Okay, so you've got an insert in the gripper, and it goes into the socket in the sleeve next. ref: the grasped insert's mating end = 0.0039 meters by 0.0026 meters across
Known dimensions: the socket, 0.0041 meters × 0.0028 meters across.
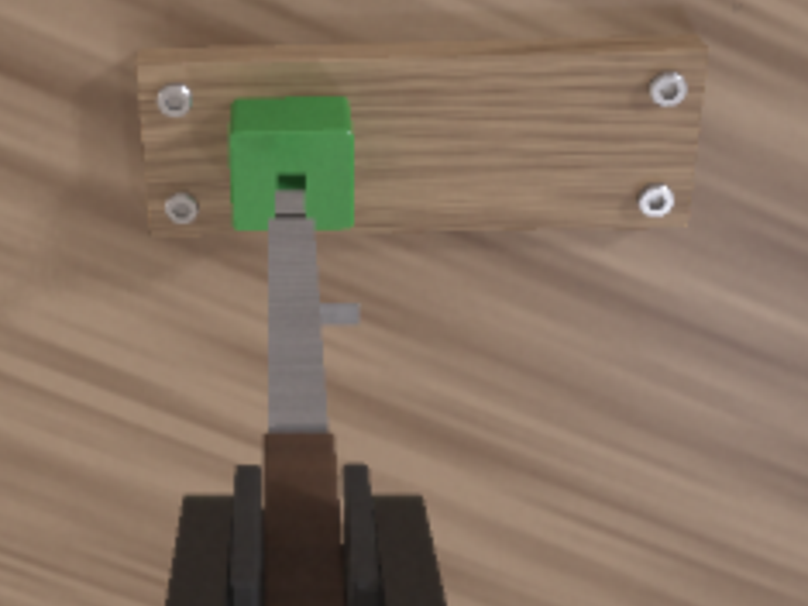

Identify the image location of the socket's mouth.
(291, 182)

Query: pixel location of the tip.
(289, 199)

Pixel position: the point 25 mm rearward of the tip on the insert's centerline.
(294, 316)

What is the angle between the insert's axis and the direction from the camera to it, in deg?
33

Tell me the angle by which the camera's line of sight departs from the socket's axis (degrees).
30

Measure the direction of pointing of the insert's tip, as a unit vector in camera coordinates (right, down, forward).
[0.04, -0.44, 0.90]

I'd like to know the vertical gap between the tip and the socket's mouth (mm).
6.5

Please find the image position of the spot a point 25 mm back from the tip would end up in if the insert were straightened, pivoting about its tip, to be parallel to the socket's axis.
(291, 308)

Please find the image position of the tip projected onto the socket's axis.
(292, 207)

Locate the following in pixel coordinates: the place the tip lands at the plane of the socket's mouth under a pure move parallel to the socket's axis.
(289, 175)

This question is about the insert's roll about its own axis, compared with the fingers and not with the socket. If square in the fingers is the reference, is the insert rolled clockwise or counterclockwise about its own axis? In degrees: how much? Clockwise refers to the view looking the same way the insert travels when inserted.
Hard to tell from this view: somewhere between 26° clockwise and 8° counterclockwise. I'd look again from closer, or from another side.

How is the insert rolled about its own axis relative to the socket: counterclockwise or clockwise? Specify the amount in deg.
Hard to tell from this view: somewhere between 11° clockwise and 22° counterclockwise. A closer look or another angle would help.

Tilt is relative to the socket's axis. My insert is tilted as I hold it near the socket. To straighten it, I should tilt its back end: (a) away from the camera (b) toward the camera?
b

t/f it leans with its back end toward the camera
false

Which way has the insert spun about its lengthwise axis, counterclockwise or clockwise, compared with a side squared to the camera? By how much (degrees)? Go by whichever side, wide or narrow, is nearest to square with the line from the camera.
Can't tell exactly from this view: probably between 17° clockwise and 17° counterclockwise. I'd look again from closer, or from another side.

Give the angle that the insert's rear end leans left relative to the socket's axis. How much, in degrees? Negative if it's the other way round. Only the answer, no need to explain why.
-1
